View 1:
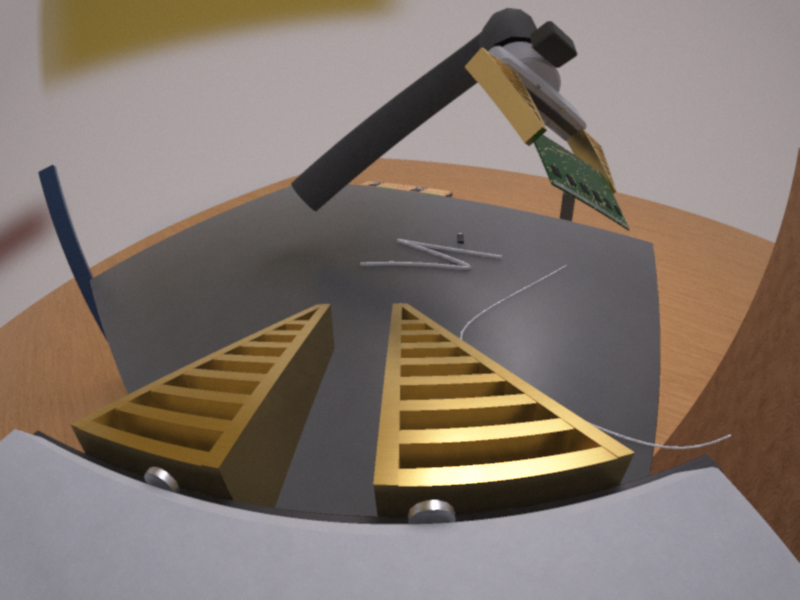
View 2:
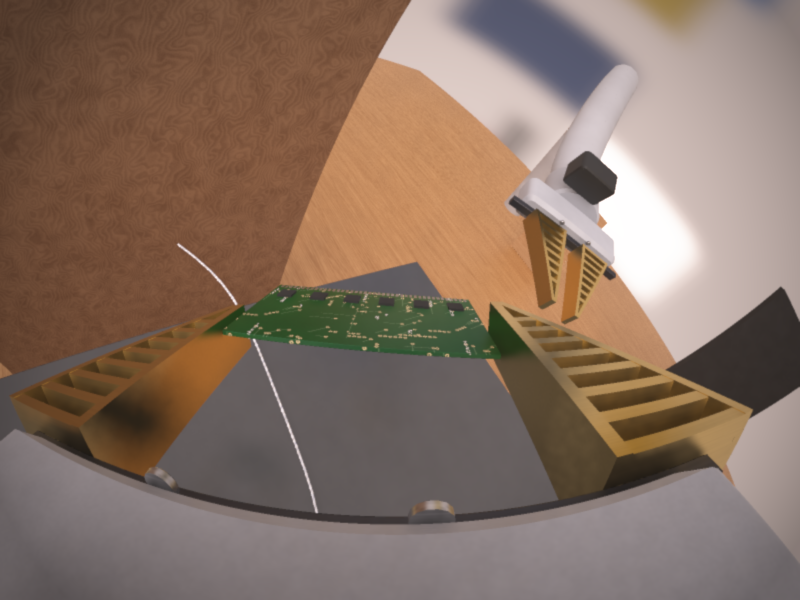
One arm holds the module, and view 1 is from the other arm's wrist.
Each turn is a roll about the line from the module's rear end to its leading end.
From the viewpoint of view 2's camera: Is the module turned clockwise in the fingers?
yes
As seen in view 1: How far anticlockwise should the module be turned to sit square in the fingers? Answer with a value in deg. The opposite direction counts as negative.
-6
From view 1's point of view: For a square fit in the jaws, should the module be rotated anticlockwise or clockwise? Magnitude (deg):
6° clockwise
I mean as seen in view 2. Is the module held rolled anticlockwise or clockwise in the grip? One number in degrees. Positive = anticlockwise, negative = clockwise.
-6
